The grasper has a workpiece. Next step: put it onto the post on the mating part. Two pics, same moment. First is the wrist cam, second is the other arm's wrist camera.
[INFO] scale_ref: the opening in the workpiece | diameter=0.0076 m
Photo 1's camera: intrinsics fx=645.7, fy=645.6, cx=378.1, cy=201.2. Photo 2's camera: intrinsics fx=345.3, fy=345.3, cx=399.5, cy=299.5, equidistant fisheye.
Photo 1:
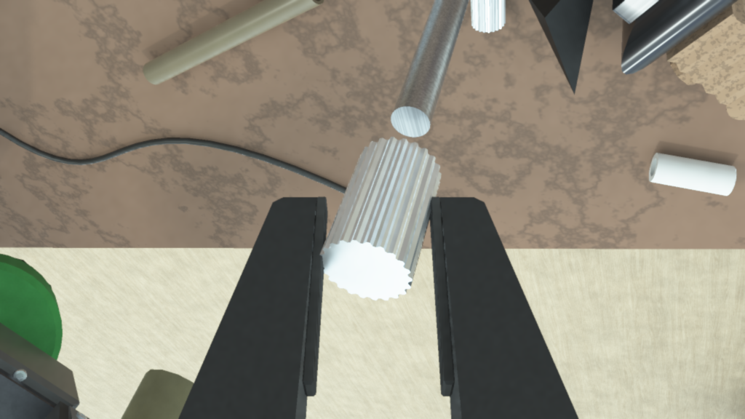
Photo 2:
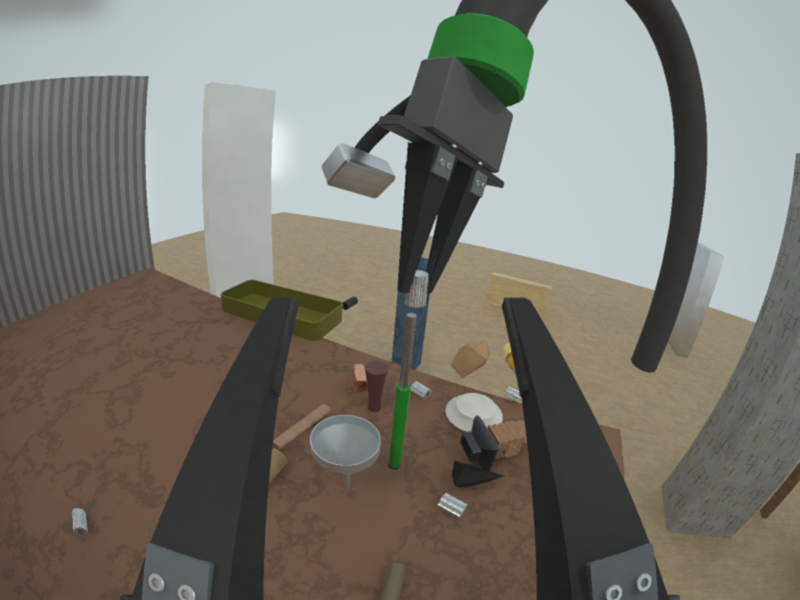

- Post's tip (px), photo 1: (410, 122)
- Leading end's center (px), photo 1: (400, 168)
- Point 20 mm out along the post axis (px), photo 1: (382, 203)
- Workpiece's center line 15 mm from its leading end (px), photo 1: (377, 233)
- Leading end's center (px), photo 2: (415, 303)
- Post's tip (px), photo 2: (411, 315)
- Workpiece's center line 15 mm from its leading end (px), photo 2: (417, 283)
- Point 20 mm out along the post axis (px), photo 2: (414, 289)
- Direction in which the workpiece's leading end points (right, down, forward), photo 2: [-0.06, 0.92, 0.38]
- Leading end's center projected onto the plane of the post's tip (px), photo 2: (413, 316)
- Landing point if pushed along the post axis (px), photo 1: (412, 130)

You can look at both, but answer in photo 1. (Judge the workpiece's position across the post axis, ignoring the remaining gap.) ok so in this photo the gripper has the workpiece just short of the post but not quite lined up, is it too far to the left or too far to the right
too far to the right

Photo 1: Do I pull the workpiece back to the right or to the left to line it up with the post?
left

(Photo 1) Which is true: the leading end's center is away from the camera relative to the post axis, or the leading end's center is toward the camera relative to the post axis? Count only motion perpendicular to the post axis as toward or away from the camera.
Away

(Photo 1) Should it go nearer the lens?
Yes

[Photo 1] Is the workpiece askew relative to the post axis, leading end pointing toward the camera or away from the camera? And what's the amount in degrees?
1 deg away

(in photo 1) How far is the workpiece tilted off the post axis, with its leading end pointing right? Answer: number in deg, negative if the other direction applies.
0
